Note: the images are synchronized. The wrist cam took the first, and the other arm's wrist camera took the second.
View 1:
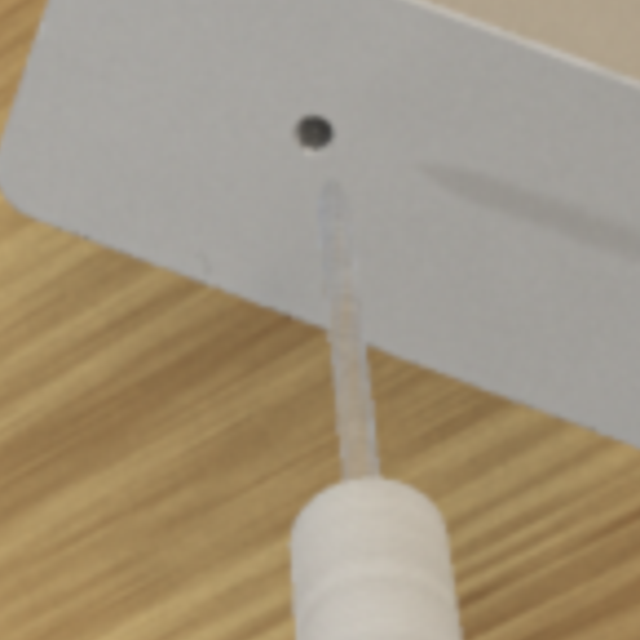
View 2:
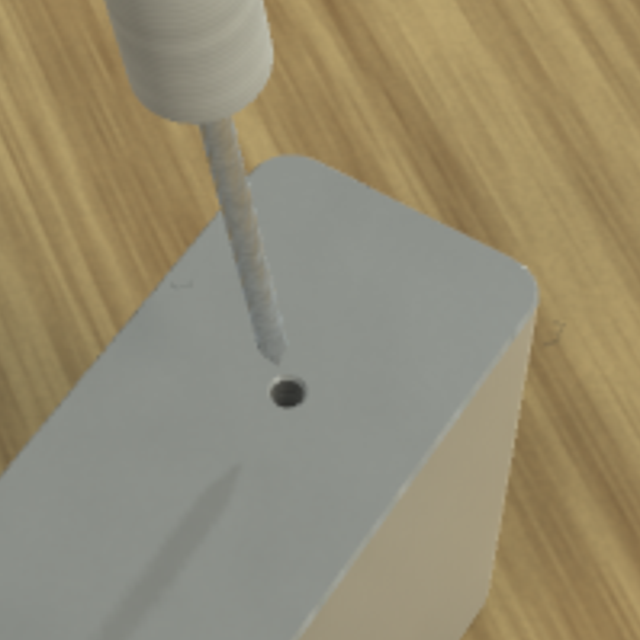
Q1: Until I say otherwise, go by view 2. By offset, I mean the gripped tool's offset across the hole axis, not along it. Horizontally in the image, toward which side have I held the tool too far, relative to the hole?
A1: The left.
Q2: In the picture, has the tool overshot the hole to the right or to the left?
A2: It has overshot to the left.
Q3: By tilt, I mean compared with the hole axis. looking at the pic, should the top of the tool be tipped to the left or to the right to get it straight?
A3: right
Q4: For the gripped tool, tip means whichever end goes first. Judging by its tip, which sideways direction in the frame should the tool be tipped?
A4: Left
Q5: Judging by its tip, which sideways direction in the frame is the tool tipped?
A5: Right
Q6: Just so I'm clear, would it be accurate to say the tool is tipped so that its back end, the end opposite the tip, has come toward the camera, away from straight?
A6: Yes
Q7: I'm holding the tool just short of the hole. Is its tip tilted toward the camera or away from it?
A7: Away from the camera.
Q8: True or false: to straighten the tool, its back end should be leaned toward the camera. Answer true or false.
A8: false
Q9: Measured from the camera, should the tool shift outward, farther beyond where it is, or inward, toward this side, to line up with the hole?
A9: Outward
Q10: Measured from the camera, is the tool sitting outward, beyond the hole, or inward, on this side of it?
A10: Inward
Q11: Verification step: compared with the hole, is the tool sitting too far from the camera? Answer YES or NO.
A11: NO
